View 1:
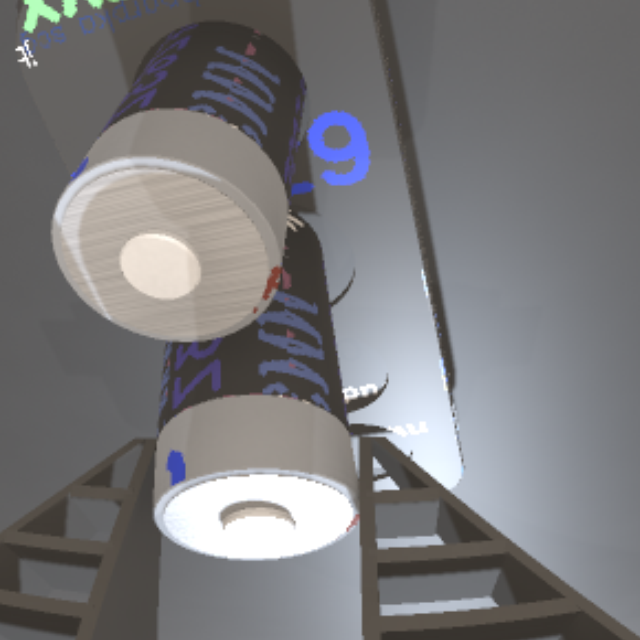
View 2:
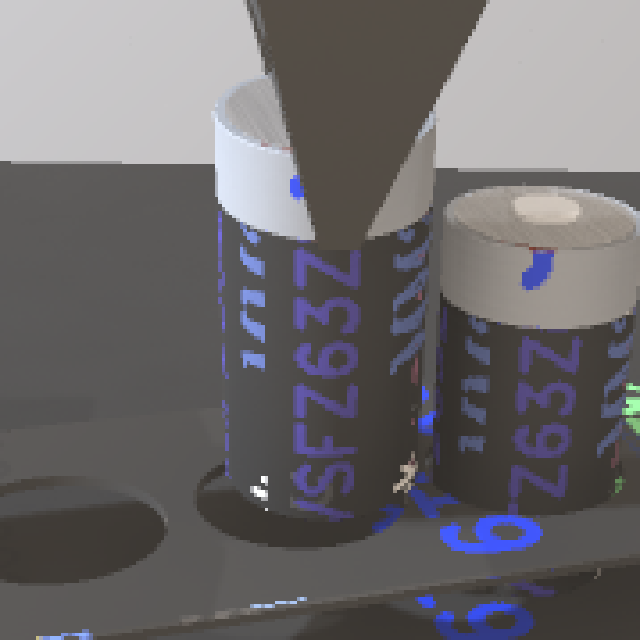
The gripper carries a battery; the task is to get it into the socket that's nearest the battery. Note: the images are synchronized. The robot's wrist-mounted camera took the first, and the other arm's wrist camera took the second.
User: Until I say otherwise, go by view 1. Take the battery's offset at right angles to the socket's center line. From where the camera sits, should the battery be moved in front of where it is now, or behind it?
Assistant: behind

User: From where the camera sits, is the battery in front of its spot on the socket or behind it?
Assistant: in front

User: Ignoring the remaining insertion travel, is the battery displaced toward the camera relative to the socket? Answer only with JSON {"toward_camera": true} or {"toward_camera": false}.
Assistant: {"toward_camera": true}

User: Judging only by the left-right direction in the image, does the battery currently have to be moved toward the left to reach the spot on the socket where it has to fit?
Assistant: No

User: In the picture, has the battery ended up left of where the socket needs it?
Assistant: Yes

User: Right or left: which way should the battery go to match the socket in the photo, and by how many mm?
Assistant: Right, 5.1 mm

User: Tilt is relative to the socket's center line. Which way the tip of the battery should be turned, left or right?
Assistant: It should be turned to the right.
